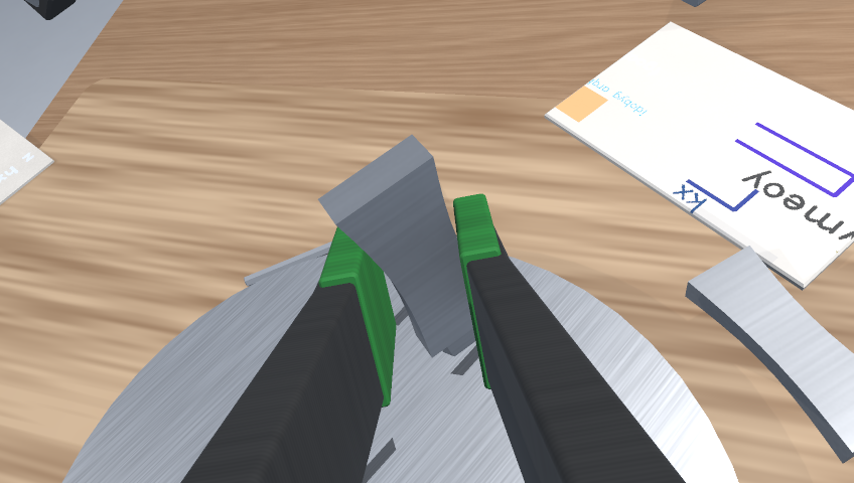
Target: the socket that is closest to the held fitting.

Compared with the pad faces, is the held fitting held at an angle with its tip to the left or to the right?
right
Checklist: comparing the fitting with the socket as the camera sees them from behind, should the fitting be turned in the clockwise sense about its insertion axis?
No
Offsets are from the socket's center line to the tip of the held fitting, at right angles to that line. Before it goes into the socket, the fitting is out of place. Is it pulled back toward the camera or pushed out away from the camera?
Pulled back
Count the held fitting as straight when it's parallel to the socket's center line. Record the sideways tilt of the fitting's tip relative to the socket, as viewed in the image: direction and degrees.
Right, 7°
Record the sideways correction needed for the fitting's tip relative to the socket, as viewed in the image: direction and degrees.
Left, 7°
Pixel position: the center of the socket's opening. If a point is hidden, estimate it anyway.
(473, 355)
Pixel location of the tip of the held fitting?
(470, 339)
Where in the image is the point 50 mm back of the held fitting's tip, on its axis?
(396, 215)
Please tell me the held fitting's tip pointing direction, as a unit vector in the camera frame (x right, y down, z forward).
[0.31, 0.56, 0.77]
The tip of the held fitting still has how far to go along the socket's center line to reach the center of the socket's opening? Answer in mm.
12.6 mm
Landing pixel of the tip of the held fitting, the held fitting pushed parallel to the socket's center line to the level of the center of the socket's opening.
(478, 362)
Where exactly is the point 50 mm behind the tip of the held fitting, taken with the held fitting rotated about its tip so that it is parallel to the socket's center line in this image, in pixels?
(428, 208)
